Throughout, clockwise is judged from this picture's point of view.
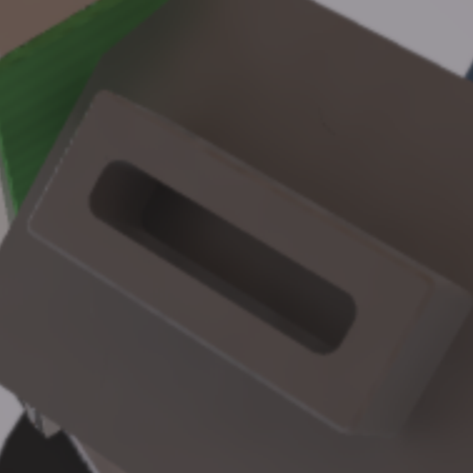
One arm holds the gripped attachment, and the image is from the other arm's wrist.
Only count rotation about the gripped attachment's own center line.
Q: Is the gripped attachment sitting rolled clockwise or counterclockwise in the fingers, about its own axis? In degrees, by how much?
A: counterclockwise, 25°
